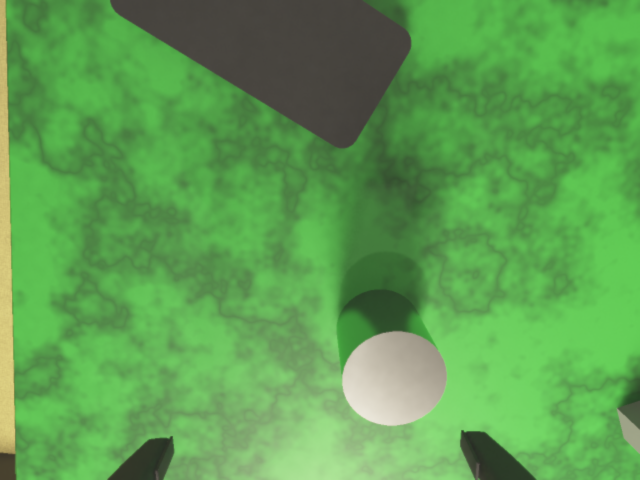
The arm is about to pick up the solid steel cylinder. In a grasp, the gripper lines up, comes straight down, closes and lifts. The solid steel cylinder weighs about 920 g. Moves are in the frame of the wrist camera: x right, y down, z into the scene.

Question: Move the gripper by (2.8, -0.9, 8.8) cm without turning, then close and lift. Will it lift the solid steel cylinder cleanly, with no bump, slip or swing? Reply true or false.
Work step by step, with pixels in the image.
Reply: Open fingertips: (279, 353) and (462, 350)
Their height above the table: 3.8 cm
Way in: clear.
The fingers overlap it by 1.9 cm from their tips.
Width at the pads: 5.0 cm
Once gripped, the pads press on it about 10° from head-on.
Weight: about 920 g
Center of mass: (385, 351), 0.5 cm horizontally from the middle of where it's gripped
The pads can hold that.
Answer: true

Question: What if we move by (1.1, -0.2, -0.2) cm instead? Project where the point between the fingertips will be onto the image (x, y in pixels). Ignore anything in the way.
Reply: (350, 437)

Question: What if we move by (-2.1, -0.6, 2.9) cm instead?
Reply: (266, 393)

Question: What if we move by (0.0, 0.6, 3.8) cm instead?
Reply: (318, 415)

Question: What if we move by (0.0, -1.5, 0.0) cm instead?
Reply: (317, 395)

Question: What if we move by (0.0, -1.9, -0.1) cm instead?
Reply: (317, 383)

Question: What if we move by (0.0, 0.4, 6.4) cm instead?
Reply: (318, 390)

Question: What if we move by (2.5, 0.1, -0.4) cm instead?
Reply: (392, 448)
